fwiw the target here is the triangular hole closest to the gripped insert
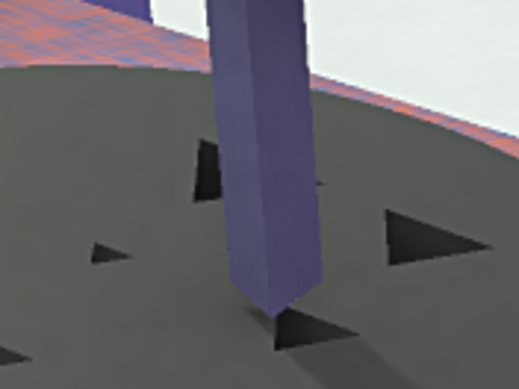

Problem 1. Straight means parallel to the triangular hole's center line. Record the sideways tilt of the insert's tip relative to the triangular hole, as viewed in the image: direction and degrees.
Right, 9.6°

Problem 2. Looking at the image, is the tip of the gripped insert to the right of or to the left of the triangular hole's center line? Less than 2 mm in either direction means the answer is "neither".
Left

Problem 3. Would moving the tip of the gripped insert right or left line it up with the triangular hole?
Right

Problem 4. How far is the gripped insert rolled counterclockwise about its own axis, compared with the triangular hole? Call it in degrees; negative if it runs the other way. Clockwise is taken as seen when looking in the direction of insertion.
26.9

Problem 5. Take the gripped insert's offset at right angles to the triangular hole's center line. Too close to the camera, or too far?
Too far.

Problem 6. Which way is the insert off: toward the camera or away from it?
Away from the camera, 2.8 mm.

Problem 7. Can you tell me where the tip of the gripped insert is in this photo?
(275, 295)

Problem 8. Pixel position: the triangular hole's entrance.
(304, 329)

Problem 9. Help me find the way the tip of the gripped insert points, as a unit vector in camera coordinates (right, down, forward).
[-0.02, 0.86, 0.51]

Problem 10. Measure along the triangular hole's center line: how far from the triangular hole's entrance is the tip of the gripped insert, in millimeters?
2.9 mm

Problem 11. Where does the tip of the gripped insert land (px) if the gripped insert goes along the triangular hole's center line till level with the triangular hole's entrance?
(273, 314)
